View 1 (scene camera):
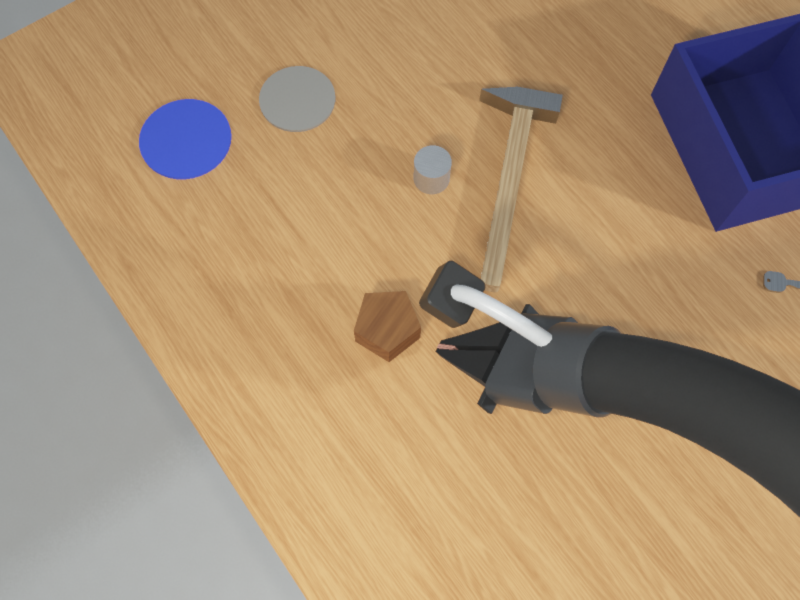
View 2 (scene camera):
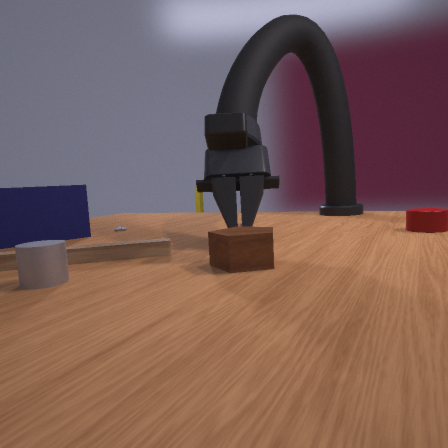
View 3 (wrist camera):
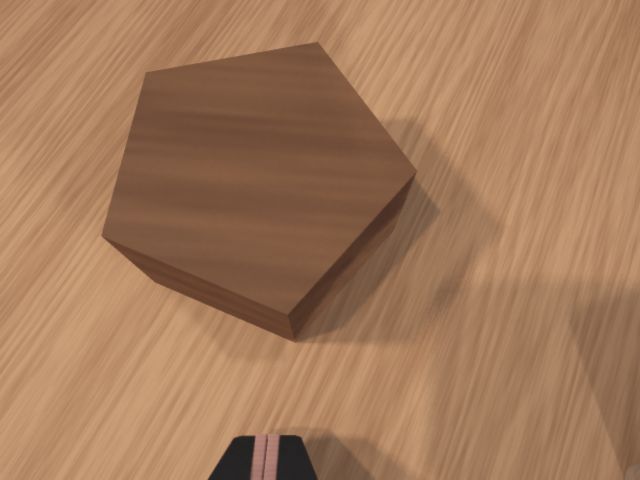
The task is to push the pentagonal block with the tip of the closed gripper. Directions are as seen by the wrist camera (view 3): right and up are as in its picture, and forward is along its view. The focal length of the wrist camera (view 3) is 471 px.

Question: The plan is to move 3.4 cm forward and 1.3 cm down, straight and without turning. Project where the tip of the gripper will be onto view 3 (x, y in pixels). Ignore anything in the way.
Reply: [281, 441]

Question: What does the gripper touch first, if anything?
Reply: The table
